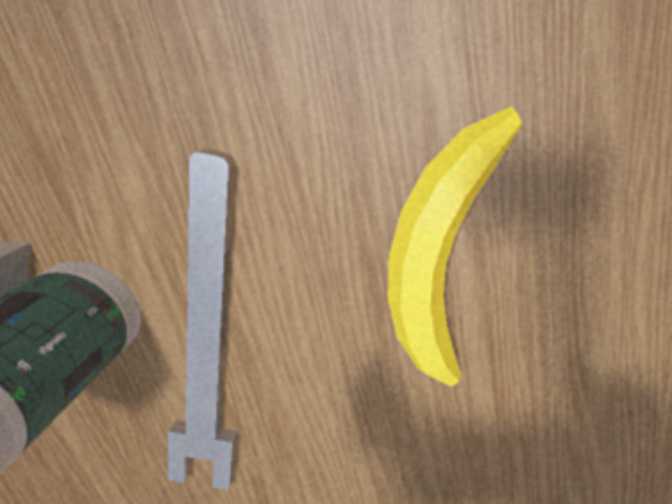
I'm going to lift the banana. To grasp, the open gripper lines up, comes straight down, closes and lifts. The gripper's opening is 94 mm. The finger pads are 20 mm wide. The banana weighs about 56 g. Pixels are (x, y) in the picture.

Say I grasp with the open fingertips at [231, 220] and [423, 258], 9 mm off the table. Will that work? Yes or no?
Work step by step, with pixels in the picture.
Way in: a finger hits the banana at [432, 272].
Answer: No
